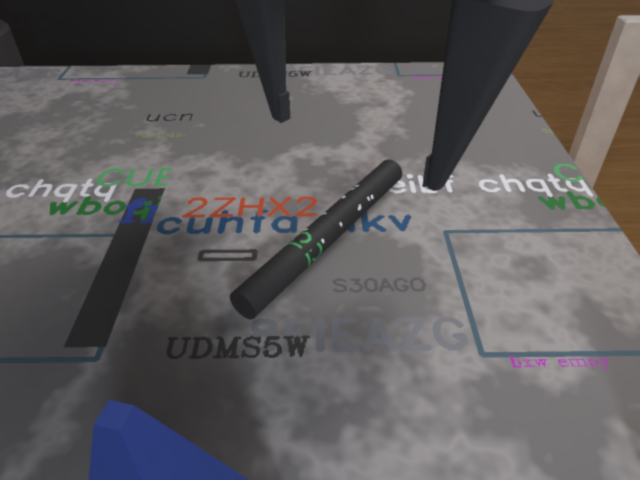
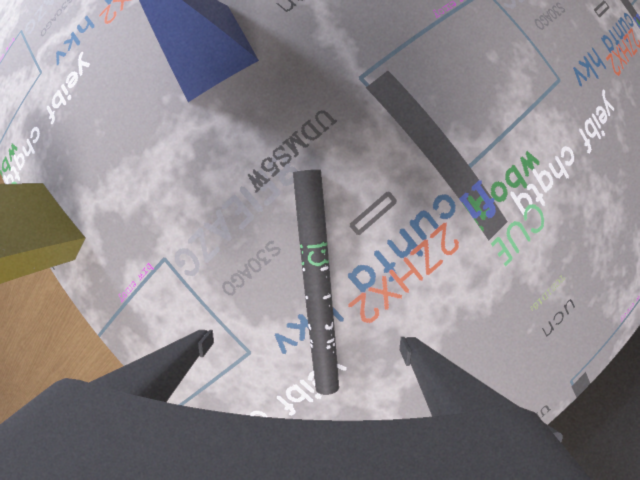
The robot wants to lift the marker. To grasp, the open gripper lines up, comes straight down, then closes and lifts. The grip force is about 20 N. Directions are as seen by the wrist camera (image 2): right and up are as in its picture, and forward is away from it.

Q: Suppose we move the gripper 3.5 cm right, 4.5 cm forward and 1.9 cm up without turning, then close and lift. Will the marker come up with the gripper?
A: Yes.

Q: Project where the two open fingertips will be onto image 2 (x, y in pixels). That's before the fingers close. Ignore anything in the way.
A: (292, 285) and (437, 287)

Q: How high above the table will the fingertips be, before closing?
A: 0.5 cm

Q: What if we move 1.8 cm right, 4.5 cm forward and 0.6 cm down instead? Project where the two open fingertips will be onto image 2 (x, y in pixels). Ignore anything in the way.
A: (264, 325) and (409, 328)

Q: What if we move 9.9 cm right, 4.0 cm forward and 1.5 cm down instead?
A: (396, 340) and (520, 333)
